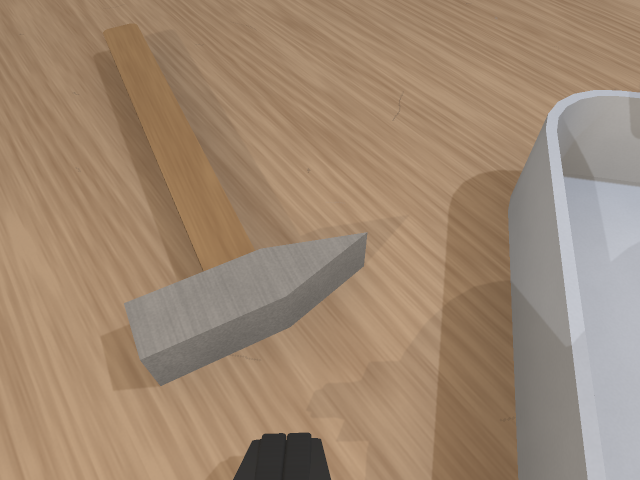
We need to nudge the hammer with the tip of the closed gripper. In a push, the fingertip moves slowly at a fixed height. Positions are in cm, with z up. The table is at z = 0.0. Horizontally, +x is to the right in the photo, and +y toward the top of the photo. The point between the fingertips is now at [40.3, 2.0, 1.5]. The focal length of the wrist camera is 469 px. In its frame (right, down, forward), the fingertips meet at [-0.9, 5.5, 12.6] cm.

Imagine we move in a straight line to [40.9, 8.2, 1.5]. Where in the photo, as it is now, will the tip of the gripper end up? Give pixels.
[312, 255]

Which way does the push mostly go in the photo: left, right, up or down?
up

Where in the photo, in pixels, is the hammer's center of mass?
[227, 275]

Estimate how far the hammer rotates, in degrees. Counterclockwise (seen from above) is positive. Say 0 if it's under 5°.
23
